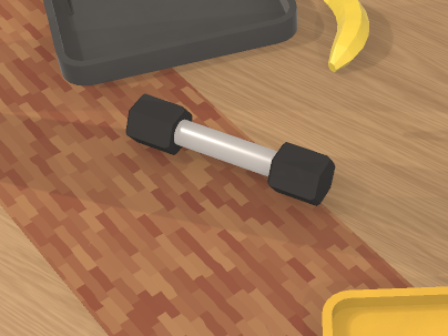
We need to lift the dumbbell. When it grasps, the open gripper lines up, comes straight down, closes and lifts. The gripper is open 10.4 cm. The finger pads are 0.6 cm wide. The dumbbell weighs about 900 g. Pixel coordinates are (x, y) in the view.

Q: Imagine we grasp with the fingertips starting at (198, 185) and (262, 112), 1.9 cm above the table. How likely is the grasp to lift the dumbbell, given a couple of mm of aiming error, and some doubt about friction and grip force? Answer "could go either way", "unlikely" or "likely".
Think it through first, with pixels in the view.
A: Way in: clear.
The fingers overlap it by 1.4 cm from their tips.
Width at the pads: 2.3 cm
Once gripped, the pads press on it head-on.
Weight: about 900 g
Center of mass: (228, 148), 0.1 cm horizontally from the middle of where it's gripped
The pads can hold that.
Answer: likely
